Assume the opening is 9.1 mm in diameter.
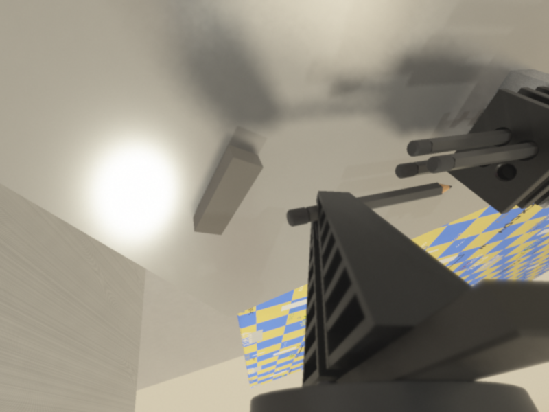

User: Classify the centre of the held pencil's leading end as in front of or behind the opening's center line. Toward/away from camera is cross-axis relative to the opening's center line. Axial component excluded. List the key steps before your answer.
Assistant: Leading end at (451, 186), opening at (505, 172)
Gap along the axis ≈ 35.6 mm
Pushed straight in, it lands at (498, 177)
Its miss has a component of 7.4 px away from the viewer
Scale that way ≈ 2.08 px/mm
Offset = 7.4 / 2.08 = 3.6 mm
Answer: Behind

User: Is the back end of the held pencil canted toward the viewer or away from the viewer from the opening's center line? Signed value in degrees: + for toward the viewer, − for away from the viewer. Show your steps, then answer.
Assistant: If it were straight, the held pencil would be seen about 39° from end-on
It's seen about 41° from end-on
Its back end leans 41 - 39 = 2° away from the viewer, so its leading end points toward the viewer
Answer: -2
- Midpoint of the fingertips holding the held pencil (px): (329, 205)
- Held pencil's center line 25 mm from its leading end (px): (412, 194)
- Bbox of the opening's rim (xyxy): [495, 164, 515, 180]
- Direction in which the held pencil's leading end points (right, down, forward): [0.96, -0.18, 0.21]
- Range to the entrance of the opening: 18.7 cm
